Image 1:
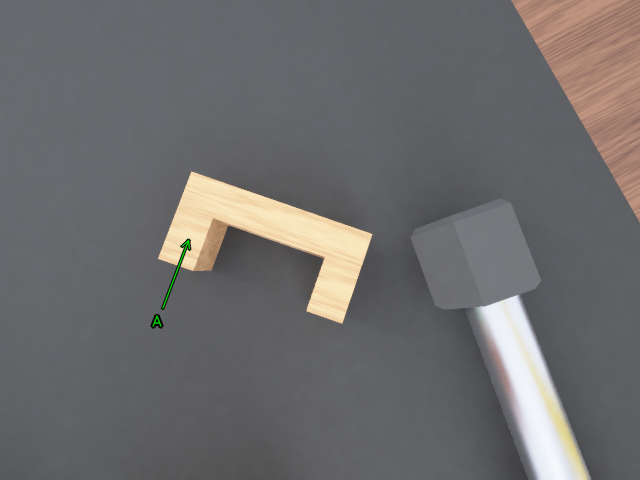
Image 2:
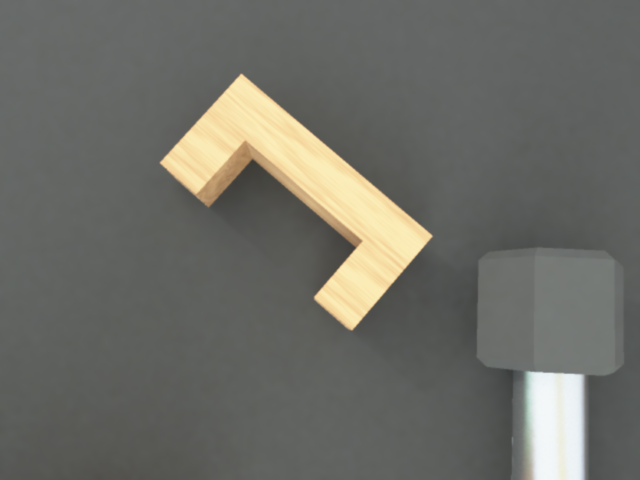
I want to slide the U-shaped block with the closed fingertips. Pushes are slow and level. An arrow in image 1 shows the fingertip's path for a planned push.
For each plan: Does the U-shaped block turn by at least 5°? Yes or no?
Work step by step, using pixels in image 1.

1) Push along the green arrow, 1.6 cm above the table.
Center of mass: [273, 238]
Path: [162, 308] to [188, 240]
Looking along the push, its line passes 3.7 cm left of the center of mass.
Pushing on the left turns it clockwise.
Answer: Yes
